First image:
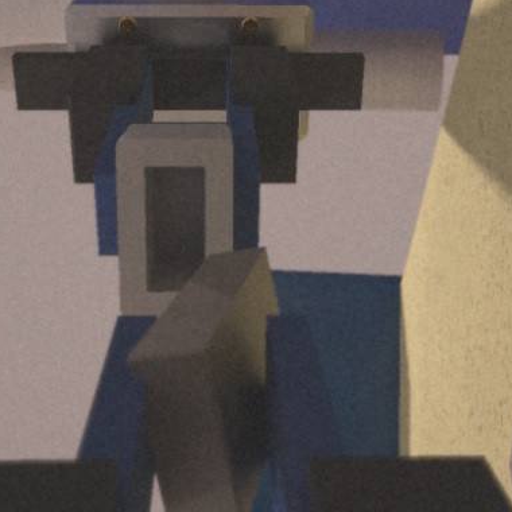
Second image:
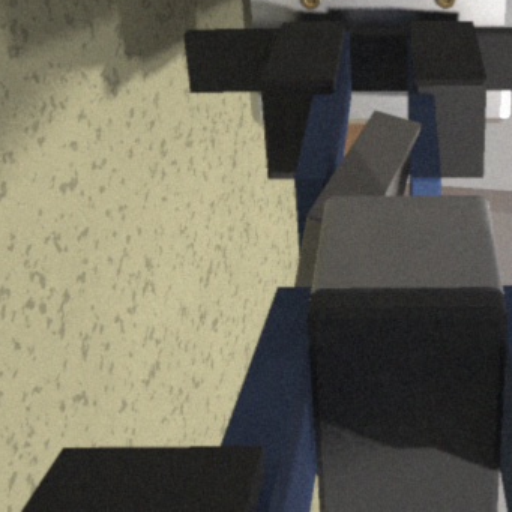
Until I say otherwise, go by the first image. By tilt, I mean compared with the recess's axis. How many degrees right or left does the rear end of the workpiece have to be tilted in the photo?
13° right.

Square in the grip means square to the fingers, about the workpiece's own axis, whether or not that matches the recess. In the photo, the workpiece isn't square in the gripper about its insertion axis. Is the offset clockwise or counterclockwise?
Counterclockwise

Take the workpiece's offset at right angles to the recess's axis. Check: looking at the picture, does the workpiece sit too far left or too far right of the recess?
Too far right

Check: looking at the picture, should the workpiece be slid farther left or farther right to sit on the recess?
Farther left

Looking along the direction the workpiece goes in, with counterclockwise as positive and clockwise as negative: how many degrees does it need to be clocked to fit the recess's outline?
-12°

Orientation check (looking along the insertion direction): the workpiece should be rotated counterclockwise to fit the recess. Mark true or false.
False

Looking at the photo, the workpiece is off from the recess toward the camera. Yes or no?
No

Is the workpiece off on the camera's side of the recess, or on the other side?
the other side
